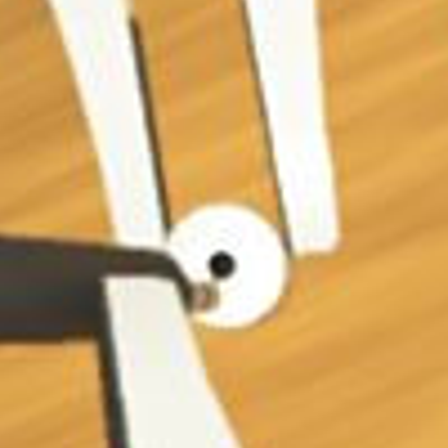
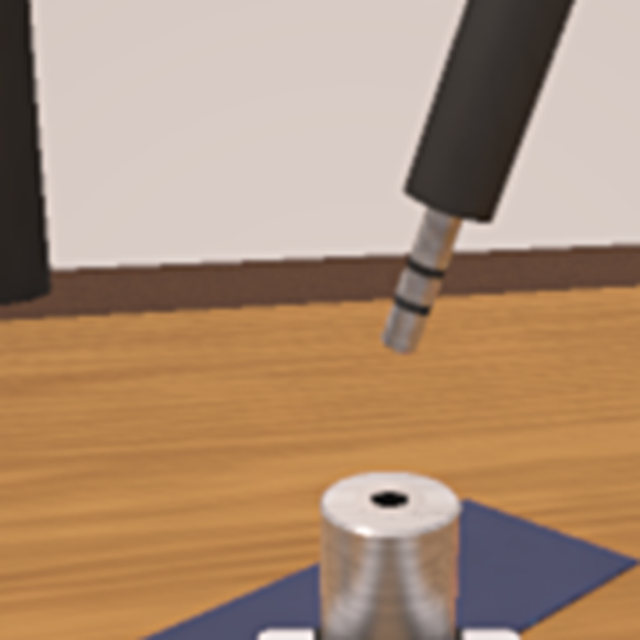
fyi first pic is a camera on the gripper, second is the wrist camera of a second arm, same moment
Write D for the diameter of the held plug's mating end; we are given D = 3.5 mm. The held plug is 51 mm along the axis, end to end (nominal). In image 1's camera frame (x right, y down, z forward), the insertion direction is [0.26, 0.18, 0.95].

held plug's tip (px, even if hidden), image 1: (210, 295)
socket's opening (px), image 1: (222, 264)
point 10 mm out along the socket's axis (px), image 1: (213, 260)
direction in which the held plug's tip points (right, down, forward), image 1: [0.54, 0.15, 0.83]
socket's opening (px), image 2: (389, 500)
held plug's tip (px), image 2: (397, 348)
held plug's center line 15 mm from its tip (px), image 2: (452, 193)
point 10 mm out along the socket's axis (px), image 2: (391, 400)
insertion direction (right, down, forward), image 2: [0.00, 0.91, 0.41]
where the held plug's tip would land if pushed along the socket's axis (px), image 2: (394, 484)
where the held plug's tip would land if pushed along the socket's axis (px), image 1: (222, 298)
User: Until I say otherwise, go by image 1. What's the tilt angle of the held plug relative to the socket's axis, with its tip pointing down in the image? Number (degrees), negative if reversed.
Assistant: 0
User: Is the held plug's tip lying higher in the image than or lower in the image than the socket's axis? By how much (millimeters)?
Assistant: 3.6 mm lower
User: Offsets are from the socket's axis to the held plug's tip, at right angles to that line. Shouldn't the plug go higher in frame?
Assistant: Yes
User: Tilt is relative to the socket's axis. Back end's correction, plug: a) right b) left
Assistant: a
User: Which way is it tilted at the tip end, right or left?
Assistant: right
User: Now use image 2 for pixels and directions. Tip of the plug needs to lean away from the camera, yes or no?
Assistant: No
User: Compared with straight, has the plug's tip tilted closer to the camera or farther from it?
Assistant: Farther from the camera.
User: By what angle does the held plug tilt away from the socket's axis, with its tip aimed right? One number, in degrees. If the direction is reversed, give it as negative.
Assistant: -18
